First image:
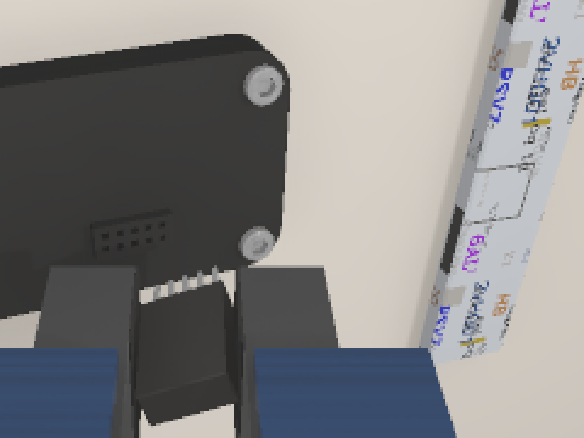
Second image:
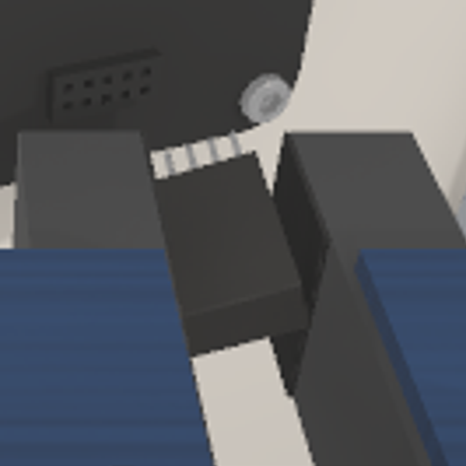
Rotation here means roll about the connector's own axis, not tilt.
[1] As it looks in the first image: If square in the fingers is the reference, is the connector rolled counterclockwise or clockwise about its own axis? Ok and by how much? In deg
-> Counterclockwise, 20°
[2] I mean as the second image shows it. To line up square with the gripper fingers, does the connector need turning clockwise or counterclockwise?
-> Clockwise
